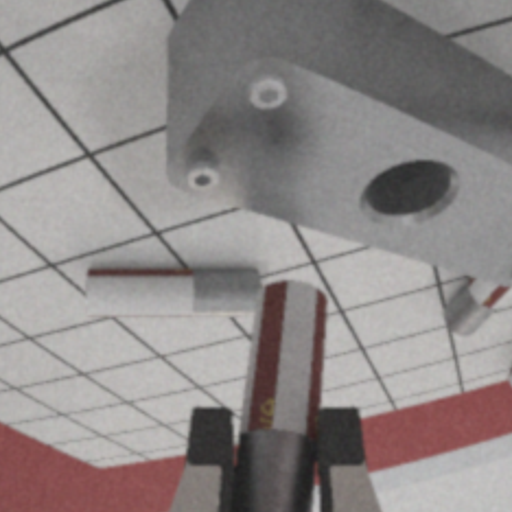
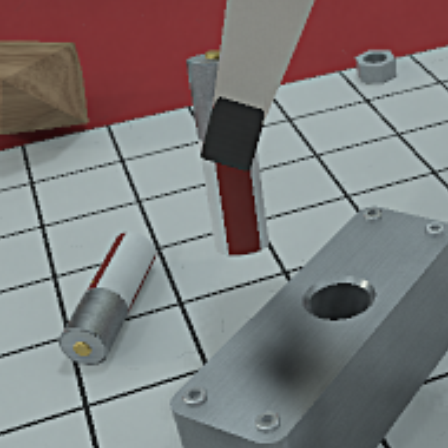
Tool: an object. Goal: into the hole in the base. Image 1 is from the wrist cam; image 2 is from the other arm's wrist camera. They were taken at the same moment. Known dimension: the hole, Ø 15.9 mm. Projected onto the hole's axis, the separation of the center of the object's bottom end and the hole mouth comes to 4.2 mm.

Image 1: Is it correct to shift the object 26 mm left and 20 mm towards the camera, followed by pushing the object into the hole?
No. That move goes the wrong way. Tilt the object's rear end 11° right and 4° away from the camera, pivoting on its tip. Move the object 26 mm right and 20 mm towards the camera. Then slide it straight in.
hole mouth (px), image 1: (410, 194)
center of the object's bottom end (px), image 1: (292, 298)
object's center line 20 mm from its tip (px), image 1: (283, 389)
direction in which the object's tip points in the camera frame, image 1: [0.10, -0.78, 0.62]
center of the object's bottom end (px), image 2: (242, 246)
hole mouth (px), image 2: (339, 297)
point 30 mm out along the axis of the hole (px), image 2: (325, 195)
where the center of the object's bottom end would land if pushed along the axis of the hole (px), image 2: (245, 259)
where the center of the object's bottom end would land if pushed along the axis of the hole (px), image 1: (289, 280)
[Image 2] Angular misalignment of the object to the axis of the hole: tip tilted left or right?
left
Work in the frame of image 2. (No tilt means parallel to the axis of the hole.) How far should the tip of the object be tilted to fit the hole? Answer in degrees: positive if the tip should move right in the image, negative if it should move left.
+3°
